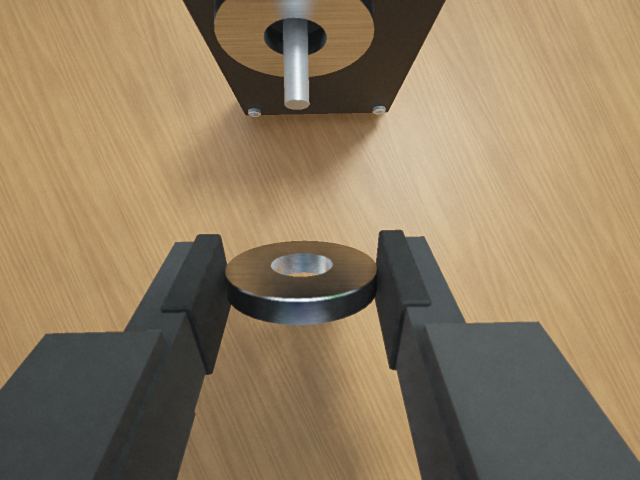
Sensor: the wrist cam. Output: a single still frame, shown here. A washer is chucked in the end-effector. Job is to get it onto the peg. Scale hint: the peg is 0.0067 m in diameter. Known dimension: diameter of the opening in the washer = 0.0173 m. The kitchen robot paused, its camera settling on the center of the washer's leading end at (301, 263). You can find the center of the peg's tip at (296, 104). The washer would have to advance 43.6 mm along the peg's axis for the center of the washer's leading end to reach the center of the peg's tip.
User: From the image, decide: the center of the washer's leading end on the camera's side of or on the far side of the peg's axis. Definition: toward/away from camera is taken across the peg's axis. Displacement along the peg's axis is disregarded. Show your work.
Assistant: Leading end at (301, 263), peg at (296, 104)
Gap along the axis ≈ 43.6 mm
Pushed straight on, it lands at (298, 111)
Its miss has a component of 6.5 px away from the camera
Scale that way ≈ 1.46 px/mm
Offset = 6.5 / 1.46 = 4.5 mm
Final answer: far side
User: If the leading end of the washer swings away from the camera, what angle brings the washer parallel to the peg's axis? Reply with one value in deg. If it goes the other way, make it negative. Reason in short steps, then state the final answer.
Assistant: If it were straight, the washer would be seen about 93° from end-on
It's seen about 112° from end-on
Its tail end leans 112 - 93 = 19° away from the camera, so its leading end points towards the camera
Final answer: 19
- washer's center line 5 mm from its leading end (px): (302, 280)
